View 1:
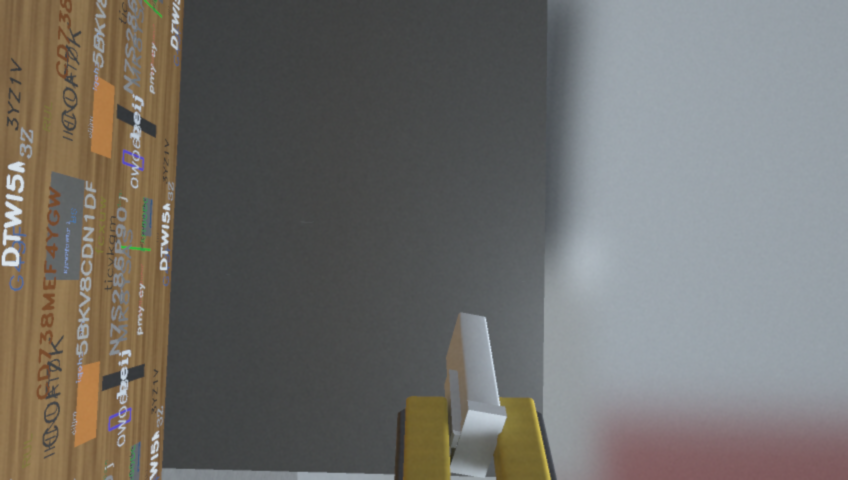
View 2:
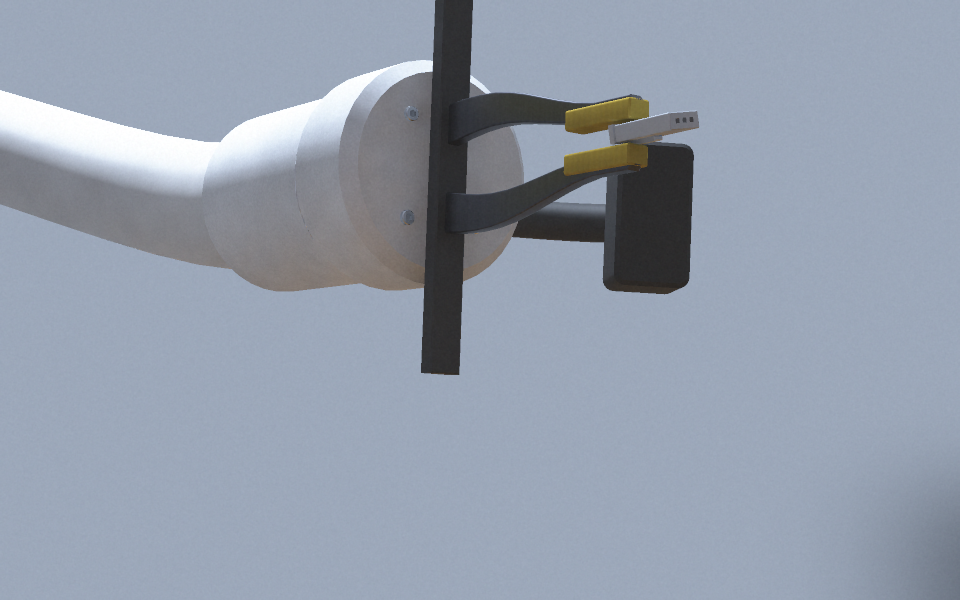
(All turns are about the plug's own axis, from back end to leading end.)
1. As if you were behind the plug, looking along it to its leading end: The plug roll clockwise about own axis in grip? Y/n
Yes

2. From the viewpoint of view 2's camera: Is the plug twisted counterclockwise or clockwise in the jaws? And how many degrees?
12 degrees counterclockwise

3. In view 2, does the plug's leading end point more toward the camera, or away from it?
Toward

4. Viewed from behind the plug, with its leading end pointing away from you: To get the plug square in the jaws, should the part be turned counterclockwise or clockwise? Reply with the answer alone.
Counterclockwise
